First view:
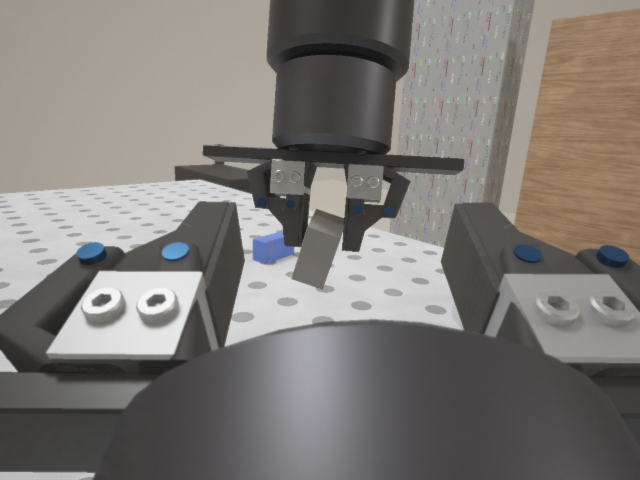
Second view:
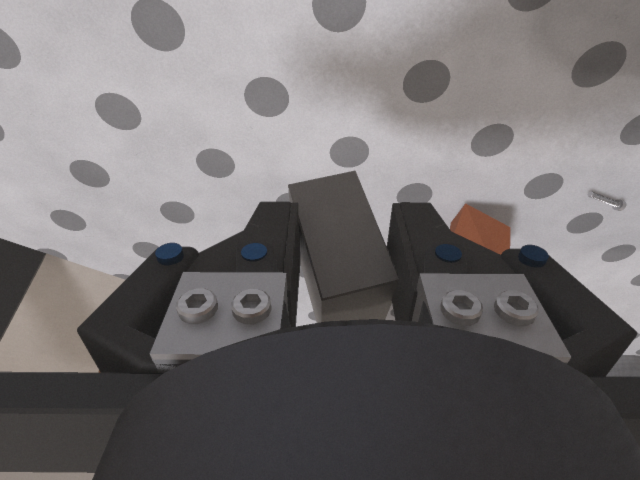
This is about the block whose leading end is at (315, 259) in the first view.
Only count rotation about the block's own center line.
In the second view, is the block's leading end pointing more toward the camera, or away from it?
Away
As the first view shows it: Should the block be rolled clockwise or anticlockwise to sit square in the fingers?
Anticlockwise
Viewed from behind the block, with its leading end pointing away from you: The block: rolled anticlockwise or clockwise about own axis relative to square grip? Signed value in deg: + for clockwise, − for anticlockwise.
-15
